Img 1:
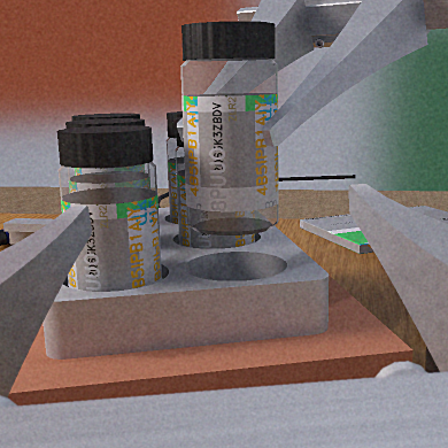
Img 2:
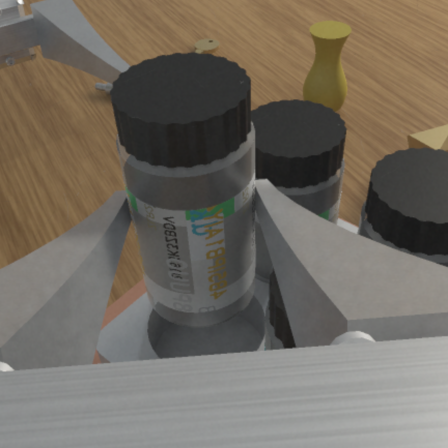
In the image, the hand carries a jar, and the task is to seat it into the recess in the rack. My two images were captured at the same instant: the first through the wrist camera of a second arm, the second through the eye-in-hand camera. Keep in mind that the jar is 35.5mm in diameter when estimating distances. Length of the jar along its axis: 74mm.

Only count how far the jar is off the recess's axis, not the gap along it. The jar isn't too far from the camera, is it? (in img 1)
No, it isn't.
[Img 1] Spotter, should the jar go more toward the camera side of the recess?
No
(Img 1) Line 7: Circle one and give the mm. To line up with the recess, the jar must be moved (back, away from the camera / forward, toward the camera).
Back, away from the camera, 2.2 mm
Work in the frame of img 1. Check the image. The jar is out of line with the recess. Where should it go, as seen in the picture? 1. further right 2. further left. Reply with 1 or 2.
1
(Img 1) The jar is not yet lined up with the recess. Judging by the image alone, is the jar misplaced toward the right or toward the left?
Toward the left
